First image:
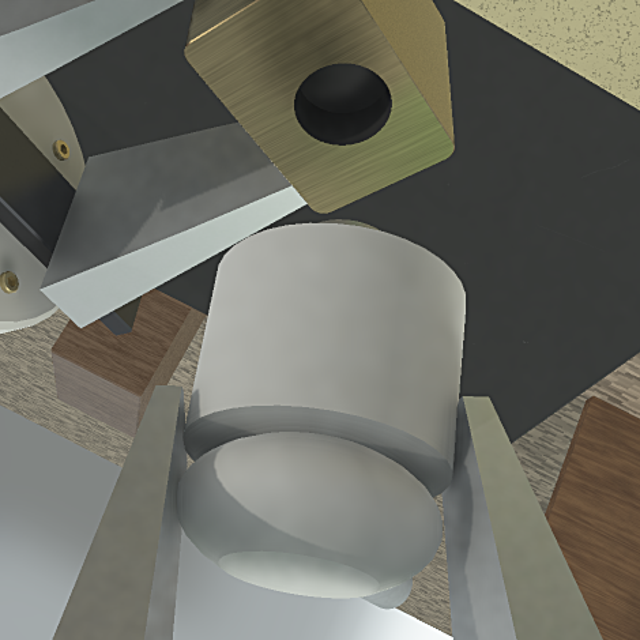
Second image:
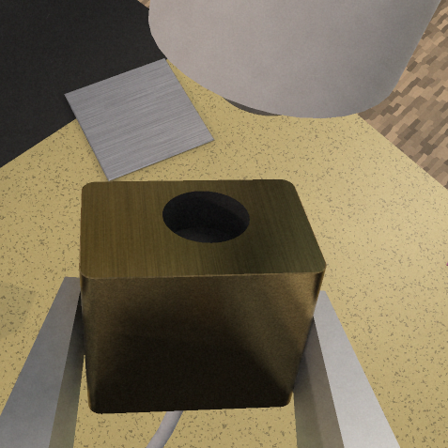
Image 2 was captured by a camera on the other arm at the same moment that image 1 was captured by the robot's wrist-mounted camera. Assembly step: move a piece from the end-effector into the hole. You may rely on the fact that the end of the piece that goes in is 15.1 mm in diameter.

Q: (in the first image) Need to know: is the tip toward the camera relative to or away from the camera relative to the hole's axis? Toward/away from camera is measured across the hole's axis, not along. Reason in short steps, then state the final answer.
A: The first image: tip at (346, 247), hole at (342, 106)
The second image: tip at (258, 86), hole at (205, 215)
Let g be the gap along the axis, d the offset away from the first image's camera, and s the offset to the right in the first image
s ≈ 1.1 mm
In the first image it looks 20.6 mm out along the axis: 0.59 g + 0.8 d = 20.6
In the second image it looks 20.6 mm out along the axis: 0.81 g - 0.22 d + 0.55 s = 20.6
Solving: g = 26.4 mm, d = 6.3 mm
So: Away
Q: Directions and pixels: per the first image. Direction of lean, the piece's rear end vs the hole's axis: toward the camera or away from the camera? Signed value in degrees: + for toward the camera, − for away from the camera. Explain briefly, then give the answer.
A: If it were straight, the piece would be seen about 45° from end-on
It's seen about 56° from end-on
Its rear end leans 56 - 45 = 11° away from the camera, so its tip points toward the camera
So: -11
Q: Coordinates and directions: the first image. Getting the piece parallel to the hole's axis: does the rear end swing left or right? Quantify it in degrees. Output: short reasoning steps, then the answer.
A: Tip at (346, 247)
50 mm back along its center line: (299, 566)
If it were straight, that would be at (339, 541)
The difference has a component of 40.0 px left
At about 7.98 px/mm, that's 40.0 / 7.98 = 5.0 mm
Its rear end leans asin(5.0 / 50) = 6° that way, so its tip points right
So: 6° right
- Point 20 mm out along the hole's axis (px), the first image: (340, 188)
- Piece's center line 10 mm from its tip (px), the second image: (277, 27)
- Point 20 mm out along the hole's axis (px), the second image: (215, 116)
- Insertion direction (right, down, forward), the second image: [-0.03, 0.75, 0.66]
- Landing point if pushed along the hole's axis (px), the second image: (239, 222)
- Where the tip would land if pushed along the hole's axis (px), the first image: (348, 136)
